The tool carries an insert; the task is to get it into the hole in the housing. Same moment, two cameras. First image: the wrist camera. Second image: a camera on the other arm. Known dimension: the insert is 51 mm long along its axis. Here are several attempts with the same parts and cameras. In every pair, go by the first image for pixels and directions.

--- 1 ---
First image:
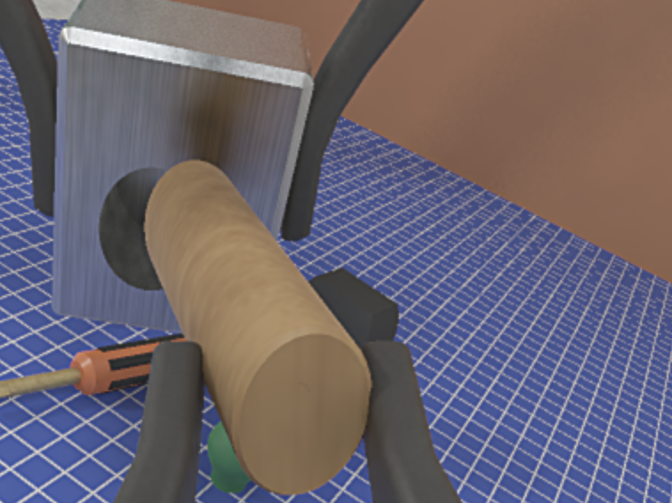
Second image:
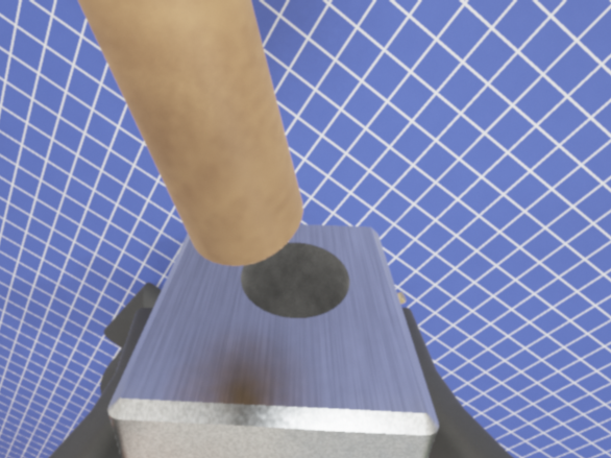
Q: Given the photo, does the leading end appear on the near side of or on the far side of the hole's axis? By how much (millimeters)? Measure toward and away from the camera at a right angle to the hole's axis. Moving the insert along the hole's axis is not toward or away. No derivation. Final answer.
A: near side, 11 mm

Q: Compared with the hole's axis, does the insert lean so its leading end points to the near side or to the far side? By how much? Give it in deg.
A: far side, 9 degrees
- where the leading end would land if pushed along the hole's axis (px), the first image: (199, 184)
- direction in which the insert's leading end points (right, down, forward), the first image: [-0.30, -0.53, 0.79]

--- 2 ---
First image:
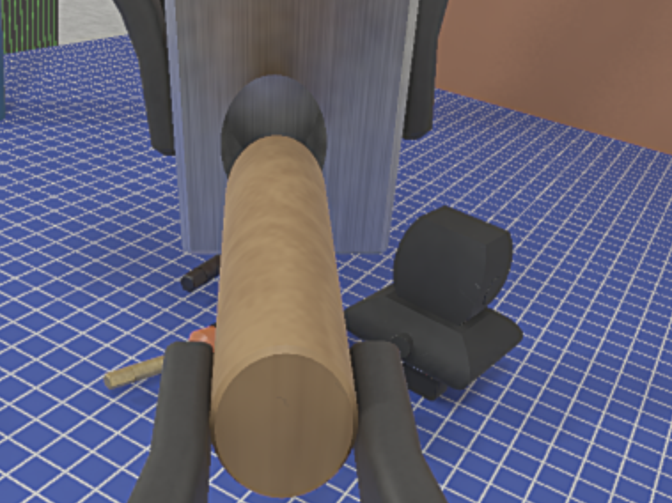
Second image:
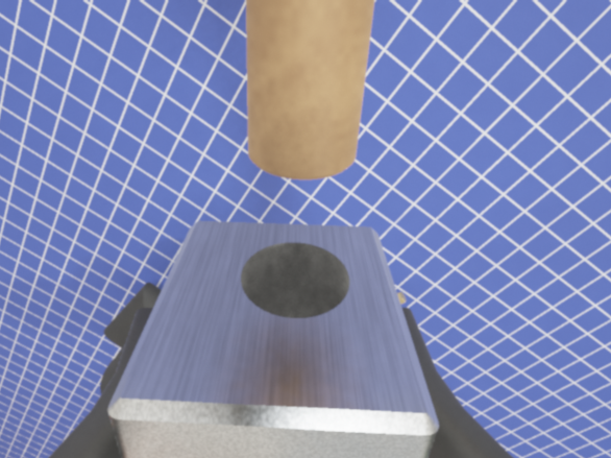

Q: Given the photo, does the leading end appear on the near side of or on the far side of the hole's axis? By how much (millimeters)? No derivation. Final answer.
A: 0 mm

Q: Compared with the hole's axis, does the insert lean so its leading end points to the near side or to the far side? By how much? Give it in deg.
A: 0 degrees
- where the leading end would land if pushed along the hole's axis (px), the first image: (273, 147)
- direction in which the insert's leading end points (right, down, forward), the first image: [-0.01, -0.63, 0.77]
